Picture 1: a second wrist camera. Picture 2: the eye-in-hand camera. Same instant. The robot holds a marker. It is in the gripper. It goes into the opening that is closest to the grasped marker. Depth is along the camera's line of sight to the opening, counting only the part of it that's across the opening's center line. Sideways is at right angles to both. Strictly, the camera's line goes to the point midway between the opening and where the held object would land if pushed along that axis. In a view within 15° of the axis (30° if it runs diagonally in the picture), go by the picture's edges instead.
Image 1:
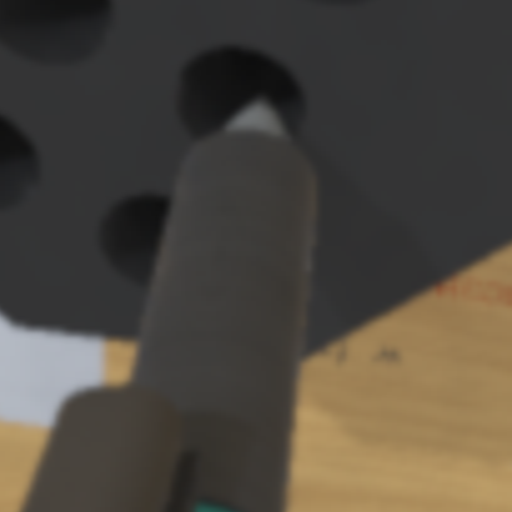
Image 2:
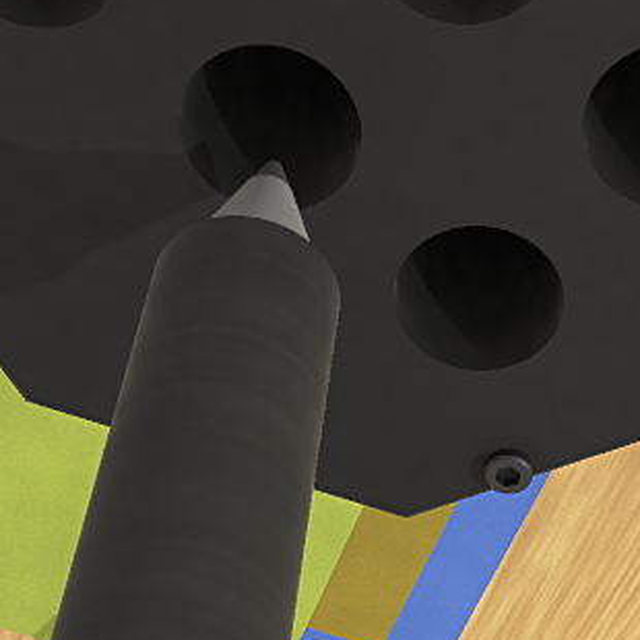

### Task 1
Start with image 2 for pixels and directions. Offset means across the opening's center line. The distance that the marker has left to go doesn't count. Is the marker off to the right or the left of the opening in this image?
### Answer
The right
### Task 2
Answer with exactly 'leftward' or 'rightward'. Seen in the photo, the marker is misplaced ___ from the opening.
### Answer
rightward
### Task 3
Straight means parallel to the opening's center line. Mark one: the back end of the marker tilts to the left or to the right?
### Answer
right
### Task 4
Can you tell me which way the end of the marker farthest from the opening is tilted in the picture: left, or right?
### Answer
Right
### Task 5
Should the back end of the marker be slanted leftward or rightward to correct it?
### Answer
It should be slanted leftward.
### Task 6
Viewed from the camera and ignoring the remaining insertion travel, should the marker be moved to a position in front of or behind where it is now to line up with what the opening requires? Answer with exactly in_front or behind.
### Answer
in_front
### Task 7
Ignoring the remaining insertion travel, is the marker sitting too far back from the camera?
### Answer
Yes.
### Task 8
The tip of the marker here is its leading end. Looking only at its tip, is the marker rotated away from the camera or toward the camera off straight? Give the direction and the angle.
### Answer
Toward the camera, 3°
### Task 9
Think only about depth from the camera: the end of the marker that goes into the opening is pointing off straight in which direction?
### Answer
Toward the camera
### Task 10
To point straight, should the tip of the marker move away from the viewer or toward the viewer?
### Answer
away
